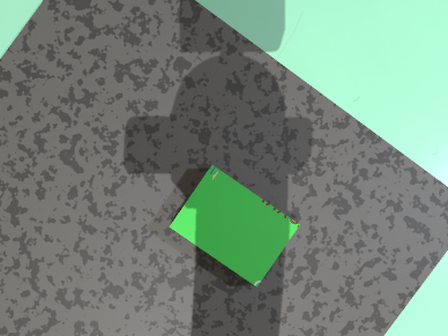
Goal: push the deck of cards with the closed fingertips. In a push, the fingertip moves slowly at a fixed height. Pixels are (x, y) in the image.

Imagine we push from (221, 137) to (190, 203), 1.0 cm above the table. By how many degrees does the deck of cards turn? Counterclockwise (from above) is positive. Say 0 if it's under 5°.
34
